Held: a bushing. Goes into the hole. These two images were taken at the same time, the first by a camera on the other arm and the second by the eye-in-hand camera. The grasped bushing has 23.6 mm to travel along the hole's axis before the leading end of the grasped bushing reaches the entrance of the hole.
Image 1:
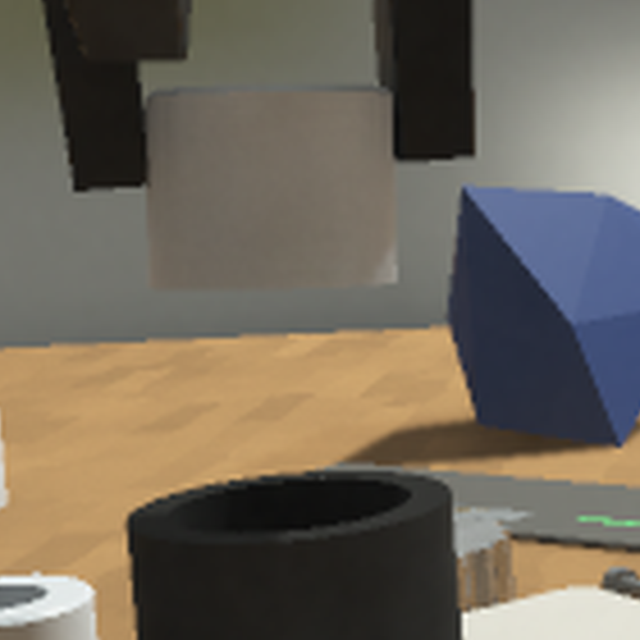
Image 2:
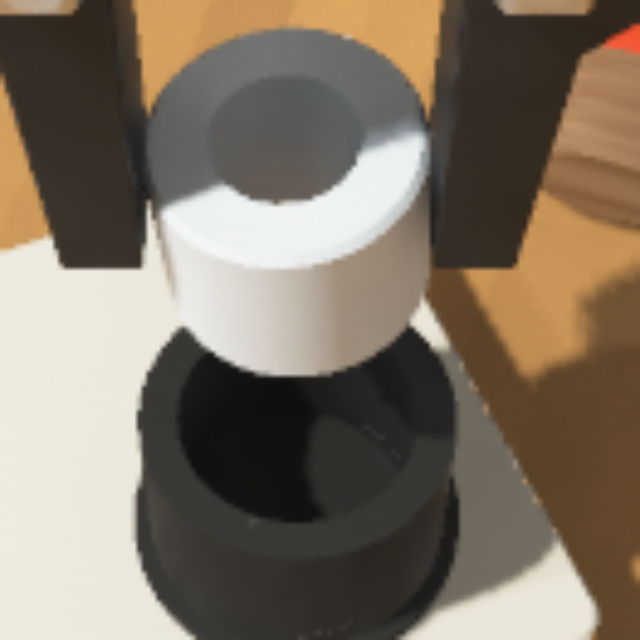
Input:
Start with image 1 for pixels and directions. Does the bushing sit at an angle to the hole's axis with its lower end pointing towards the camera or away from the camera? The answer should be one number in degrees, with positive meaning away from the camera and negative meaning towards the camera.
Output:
-4

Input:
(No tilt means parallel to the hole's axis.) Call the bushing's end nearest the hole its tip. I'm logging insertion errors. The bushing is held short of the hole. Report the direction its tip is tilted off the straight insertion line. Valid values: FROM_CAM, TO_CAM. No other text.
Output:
TO_CAM

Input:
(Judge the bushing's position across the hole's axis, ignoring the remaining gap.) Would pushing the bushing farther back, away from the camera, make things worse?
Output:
No

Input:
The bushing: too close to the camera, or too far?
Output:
Too close

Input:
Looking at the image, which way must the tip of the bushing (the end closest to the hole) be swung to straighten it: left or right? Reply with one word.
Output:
right

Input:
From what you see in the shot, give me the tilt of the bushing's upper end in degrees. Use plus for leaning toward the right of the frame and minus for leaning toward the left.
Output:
4°
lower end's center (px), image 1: x=273, y=284
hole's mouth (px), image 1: x=289, y=504
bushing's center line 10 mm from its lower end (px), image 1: x=270, y=187
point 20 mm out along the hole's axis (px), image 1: x=273, y=315
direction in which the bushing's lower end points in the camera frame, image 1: [0.02, 1.00, 0.02]
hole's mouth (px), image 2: x=297, y=415
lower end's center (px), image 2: x=298, y=260
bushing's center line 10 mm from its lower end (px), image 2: x=291, y=202
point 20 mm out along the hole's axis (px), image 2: x=298, y=309
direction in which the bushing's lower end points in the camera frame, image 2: [0.07, 0.45, 0.89]
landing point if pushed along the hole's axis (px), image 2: x=297, y=389
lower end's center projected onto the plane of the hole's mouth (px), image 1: x=292, y=510
